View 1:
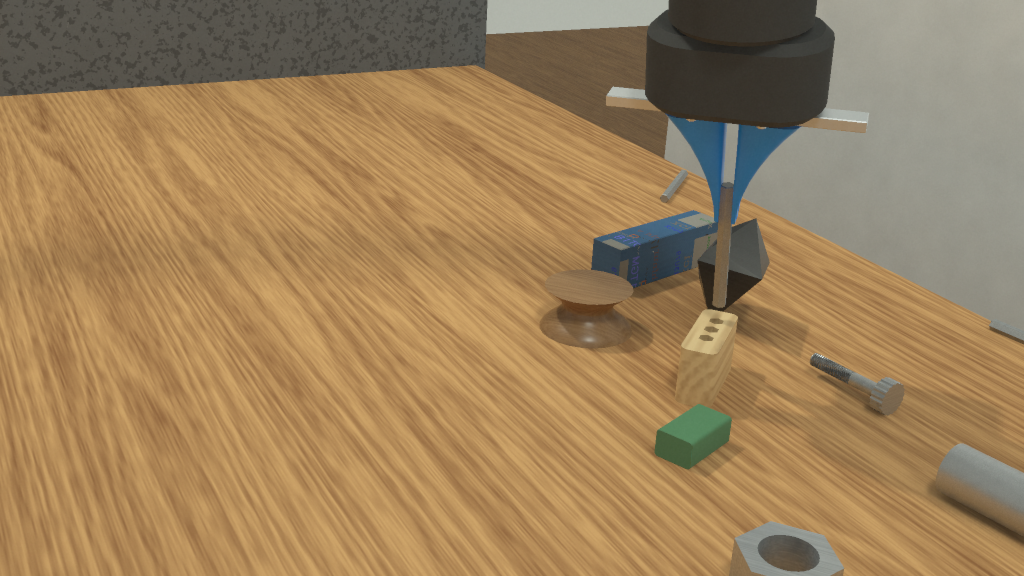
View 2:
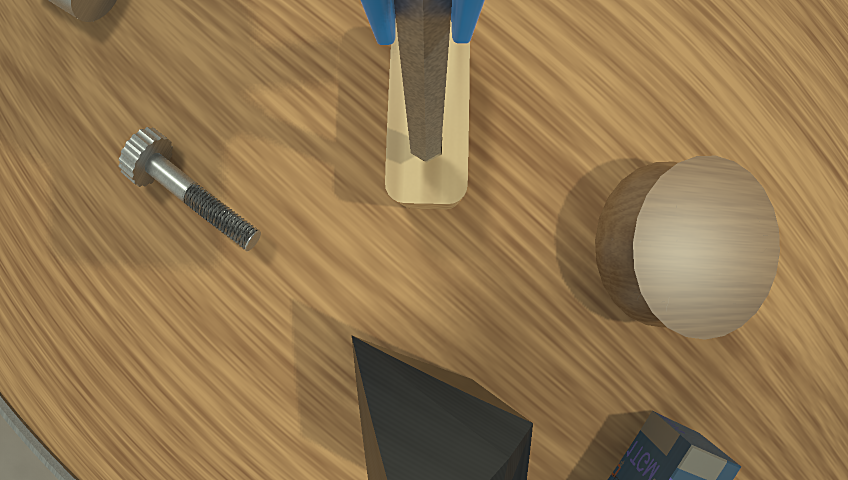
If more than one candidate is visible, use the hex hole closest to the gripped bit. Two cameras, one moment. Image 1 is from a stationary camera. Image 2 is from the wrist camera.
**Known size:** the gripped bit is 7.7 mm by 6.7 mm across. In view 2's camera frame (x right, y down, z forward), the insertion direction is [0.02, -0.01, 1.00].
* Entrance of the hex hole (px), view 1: (716, 321)
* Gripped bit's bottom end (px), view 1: (719, 304)
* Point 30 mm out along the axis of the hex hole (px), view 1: (722, 271)
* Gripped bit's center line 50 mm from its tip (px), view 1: (724, 225)
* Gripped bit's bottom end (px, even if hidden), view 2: (425, 145)
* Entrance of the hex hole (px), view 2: (426, 145)
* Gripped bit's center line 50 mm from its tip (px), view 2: (423, 15)
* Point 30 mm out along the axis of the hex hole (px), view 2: (422, 116)
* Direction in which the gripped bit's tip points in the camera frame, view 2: [-0.01, 0.16, 0.99]
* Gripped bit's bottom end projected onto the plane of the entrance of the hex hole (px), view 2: (426, 152)
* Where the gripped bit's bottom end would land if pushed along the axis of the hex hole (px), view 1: (717, 319)
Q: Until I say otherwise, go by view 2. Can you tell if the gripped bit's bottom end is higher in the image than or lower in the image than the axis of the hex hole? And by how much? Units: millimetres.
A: Lower, 1.7 mm
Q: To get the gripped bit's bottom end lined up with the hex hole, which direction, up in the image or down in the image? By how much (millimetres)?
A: Up, 1.7 mm
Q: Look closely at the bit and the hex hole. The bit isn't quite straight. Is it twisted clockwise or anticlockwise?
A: anticlockwise
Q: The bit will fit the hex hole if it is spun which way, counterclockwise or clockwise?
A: clockwise
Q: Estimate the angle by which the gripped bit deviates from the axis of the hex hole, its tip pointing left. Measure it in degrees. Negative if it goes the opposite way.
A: 1
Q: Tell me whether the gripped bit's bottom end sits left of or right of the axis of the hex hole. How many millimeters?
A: 0.0 mm
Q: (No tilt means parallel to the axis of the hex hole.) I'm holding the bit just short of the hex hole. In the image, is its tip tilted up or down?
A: Down
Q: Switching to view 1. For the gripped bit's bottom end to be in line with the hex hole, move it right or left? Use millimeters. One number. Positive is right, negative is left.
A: -0.3
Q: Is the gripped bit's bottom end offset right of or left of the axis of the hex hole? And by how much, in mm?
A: Right, 0.3 mm
